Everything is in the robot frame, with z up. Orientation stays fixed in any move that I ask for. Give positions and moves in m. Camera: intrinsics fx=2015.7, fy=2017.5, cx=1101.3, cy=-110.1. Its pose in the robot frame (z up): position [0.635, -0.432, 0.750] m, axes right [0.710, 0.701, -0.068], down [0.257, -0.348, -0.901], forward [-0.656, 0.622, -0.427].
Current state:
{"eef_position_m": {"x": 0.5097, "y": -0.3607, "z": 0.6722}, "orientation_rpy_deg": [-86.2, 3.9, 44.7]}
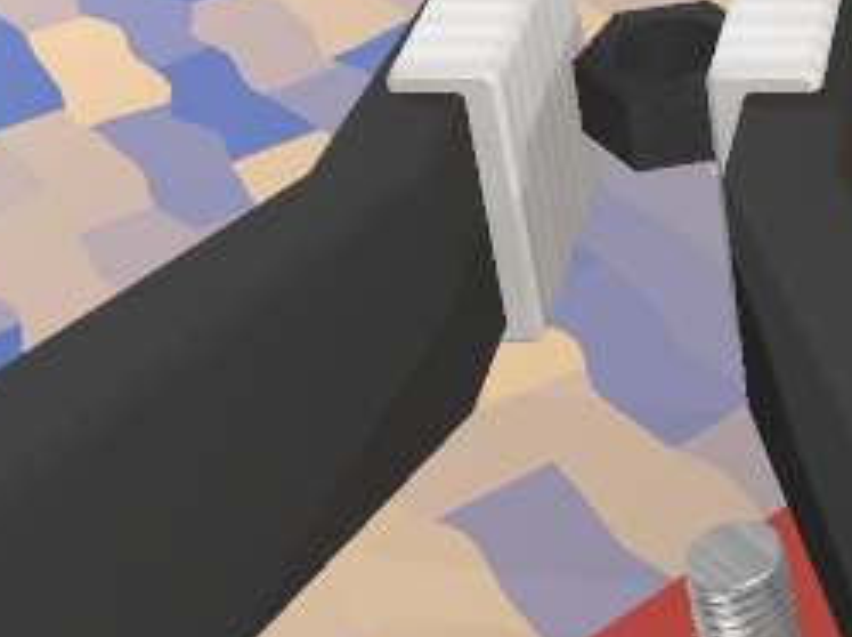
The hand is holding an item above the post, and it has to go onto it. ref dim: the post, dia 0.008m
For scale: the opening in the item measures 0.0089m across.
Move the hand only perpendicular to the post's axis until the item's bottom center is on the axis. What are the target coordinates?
{"x": 0.5234, "y": -0.3705, "z": 0.6722}
